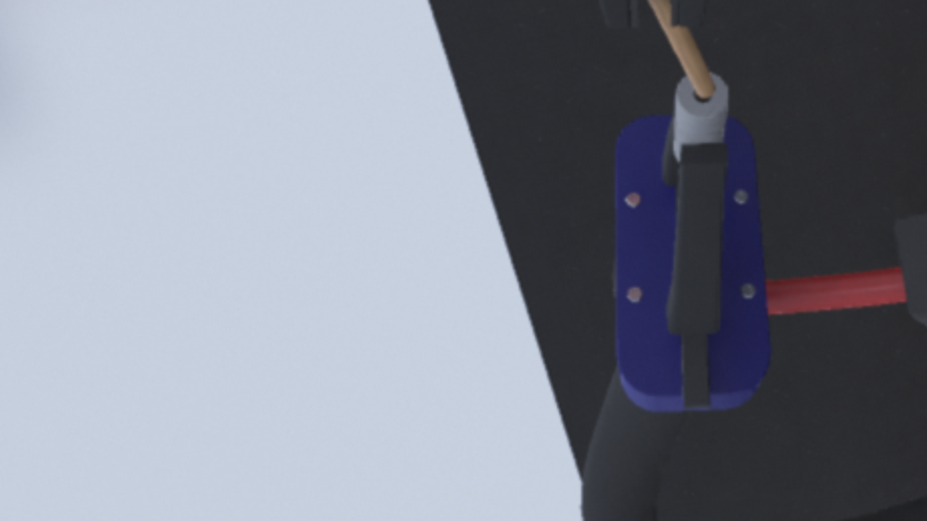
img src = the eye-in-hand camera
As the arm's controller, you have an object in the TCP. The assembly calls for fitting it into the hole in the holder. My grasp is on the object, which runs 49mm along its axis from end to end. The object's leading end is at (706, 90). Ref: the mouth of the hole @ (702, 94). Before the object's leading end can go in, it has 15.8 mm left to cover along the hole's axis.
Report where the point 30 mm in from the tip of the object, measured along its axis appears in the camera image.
(673, 22)
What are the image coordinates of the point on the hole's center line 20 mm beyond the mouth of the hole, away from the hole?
(707, 53)
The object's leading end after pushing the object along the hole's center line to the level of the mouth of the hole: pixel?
(703, 120)
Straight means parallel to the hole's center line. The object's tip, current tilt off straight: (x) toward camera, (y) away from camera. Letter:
y
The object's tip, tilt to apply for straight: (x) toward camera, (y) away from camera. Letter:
x
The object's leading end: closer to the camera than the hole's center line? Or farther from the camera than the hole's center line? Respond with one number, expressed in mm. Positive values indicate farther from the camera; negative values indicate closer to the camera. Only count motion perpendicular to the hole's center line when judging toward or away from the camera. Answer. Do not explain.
-6.8
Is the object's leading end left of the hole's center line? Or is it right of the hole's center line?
Right
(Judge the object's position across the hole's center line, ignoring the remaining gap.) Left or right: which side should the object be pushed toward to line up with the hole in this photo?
left
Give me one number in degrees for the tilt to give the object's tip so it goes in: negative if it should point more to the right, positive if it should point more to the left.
+15°
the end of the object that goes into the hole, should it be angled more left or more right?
left
